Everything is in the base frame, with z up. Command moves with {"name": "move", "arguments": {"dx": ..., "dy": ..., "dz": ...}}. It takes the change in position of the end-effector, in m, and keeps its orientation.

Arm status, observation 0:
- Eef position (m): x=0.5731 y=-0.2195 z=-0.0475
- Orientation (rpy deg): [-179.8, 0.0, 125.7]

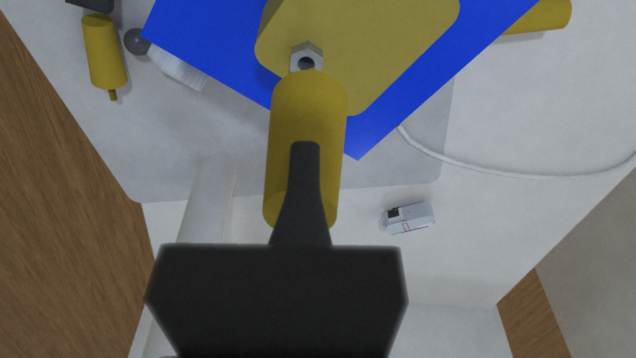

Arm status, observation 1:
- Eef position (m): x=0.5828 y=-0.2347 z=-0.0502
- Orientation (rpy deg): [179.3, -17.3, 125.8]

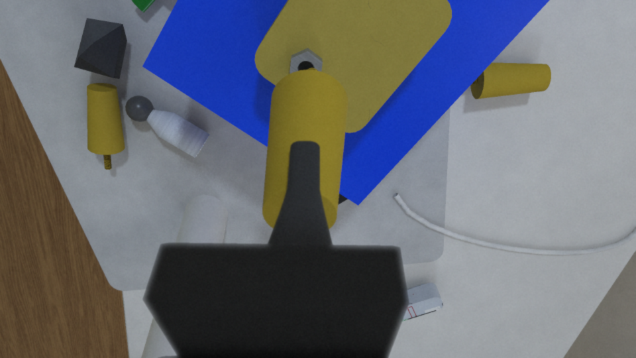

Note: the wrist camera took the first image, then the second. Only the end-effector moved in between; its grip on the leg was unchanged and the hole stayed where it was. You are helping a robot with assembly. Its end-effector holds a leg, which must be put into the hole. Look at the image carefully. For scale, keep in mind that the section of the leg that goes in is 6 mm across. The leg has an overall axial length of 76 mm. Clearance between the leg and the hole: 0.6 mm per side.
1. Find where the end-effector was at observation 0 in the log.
x=0.5731 y=-0.2195 z=-0.0475
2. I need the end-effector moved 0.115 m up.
{"name": "move", "arguments": {"dx": 0.0000, "dy": 0.0000, "dz": 0.1150}}
